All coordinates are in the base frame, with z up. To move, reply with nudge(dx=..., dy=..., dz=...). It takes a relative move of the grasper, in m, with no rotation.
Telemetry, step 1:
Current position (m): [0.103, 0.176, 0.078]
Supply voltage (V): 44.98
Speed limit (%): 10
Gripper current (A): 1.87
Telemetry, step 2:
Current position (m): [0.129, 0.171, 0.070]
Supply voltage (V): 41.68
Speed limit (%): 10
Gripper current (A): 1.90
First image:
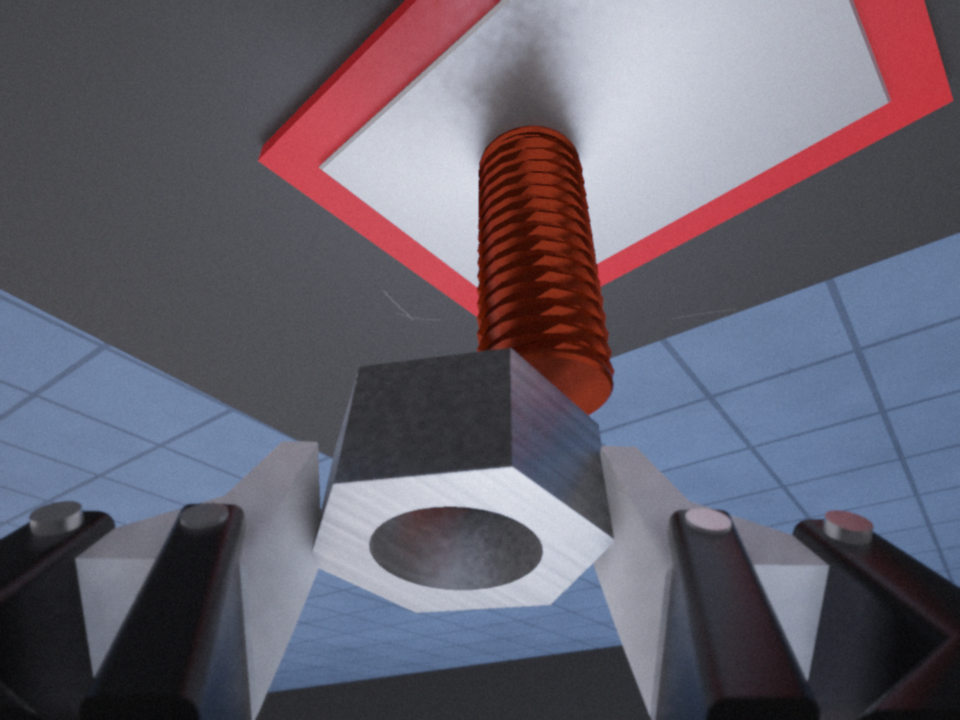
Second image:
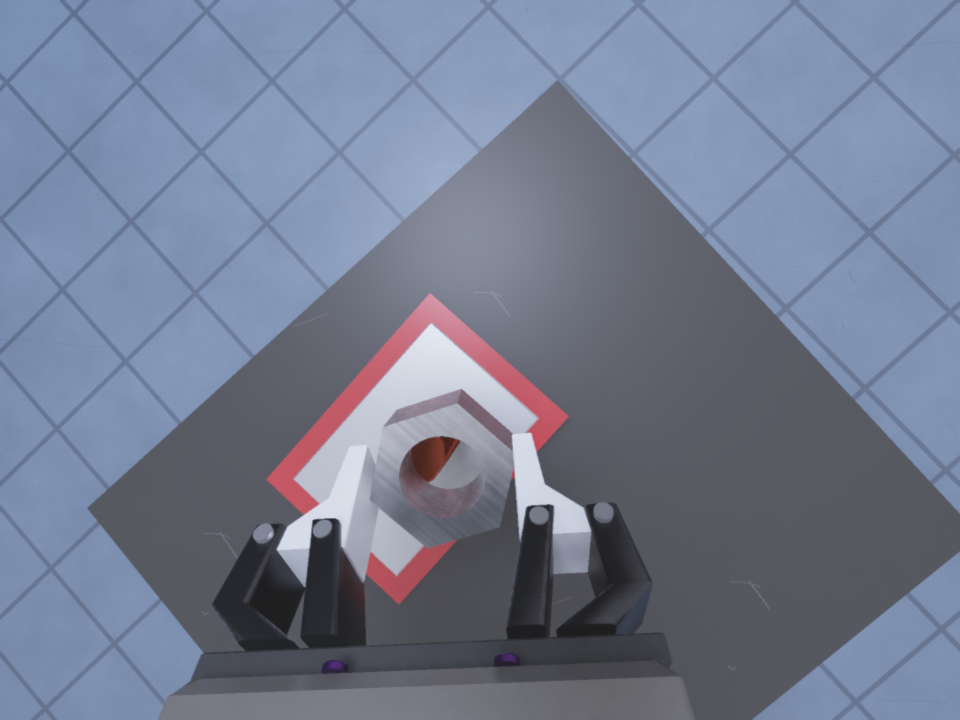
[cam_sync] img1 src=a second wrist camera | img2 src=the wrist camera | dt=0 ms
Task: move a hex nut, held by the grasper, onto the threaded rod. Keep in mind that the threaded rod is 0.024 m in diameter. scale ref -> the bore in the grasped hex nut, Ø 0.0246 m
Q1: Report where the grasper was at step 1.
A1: [0.103, 0.176, 0.078]
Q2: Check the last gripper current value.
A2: 1.90 A
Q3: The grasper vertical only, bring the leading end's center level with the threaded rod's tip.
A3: nudge(dx=0.000, dy=0.000, dz=-0.008)
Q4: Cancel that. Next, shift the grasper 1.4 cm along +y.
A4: nudge(dx=0.000, dy=0.014, dz=0.000)
